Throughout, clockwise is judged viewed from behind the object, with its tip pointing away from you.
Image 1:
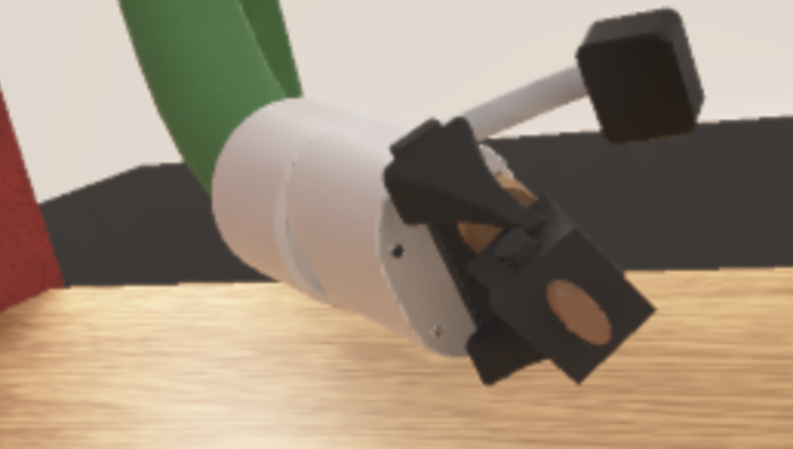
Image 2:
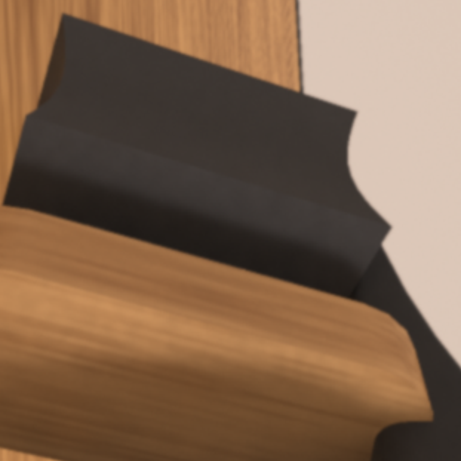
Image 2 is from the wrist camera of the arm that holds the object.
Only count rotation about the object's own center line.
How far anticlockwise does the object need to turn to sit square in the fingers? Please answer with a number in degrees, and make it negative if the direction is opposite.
20
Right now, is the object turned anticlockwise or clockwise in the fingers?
clockwise
